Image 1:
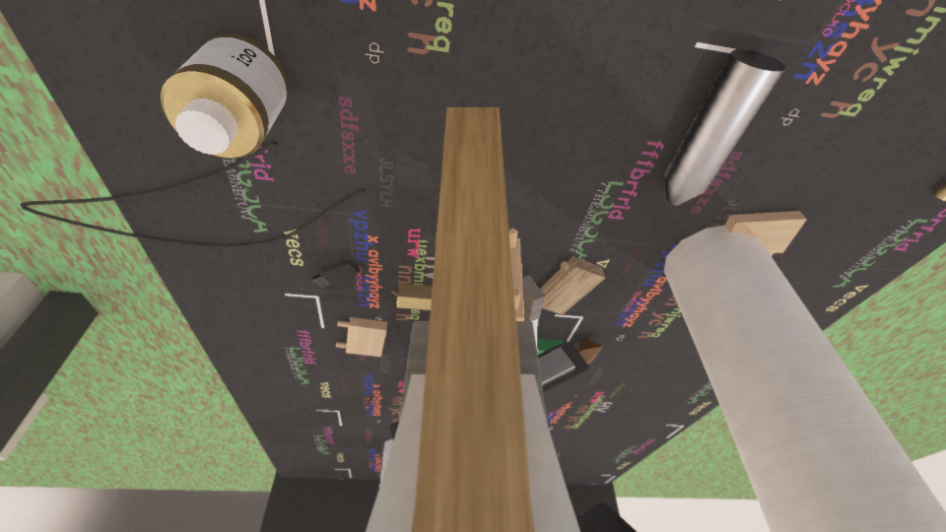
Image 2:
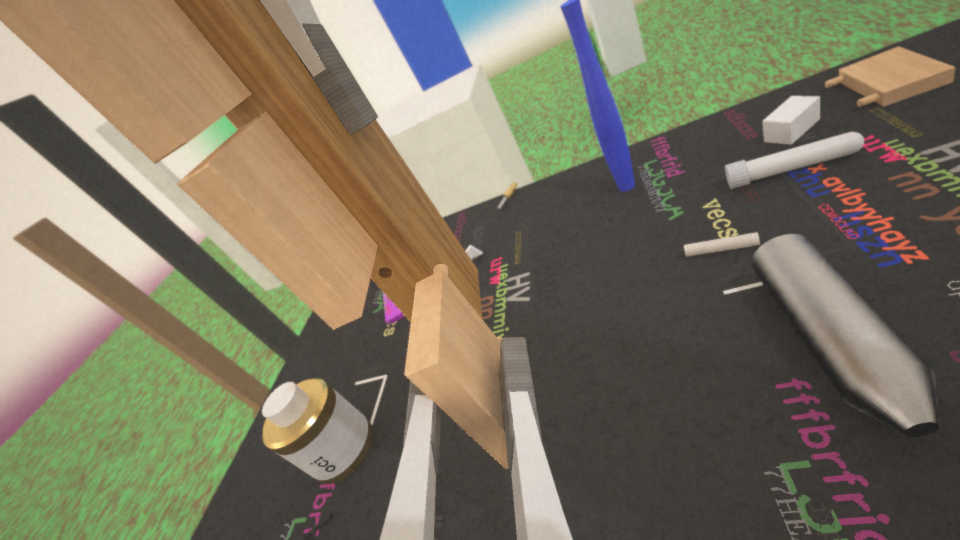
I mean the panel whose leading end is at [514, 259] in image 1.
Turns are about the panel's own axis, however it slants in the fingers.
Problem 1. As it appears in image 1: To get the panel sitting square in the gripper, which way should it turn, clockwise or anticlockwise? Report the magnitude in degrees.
anticlockwise, 30 degrees
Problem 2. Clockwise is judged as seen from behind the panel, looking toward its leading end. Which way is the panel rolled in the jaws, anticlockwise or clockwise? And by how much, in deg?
anticlockwise, 30 degrees
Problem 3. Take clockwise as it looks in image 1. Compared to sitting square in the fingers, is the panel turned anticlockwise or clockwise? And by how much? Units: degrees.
clockwise, 30 degrees
